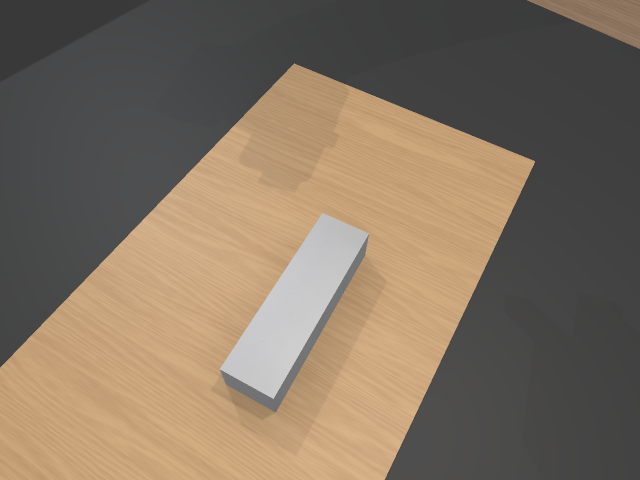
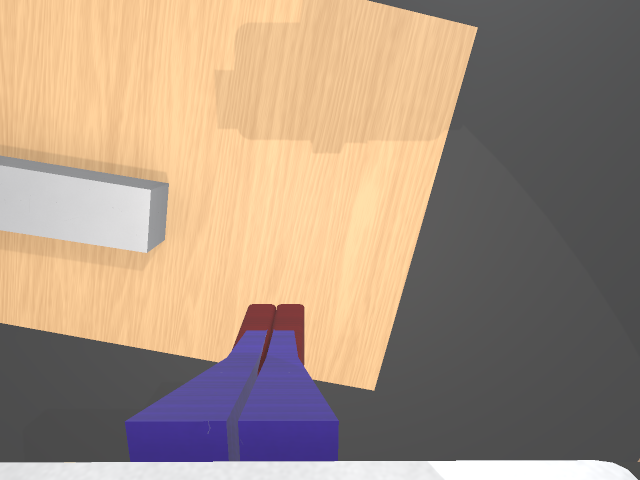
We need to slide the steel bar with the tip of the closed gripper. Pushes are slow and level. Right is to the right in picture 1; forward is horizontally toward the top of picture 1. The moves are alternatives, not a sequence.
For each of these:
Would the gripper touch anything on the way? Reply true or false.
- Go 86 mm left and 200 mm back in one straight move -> false
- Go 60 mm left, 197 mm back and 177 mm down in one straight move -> true
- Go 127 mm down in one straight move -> false
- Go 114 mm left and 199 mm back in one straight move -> false
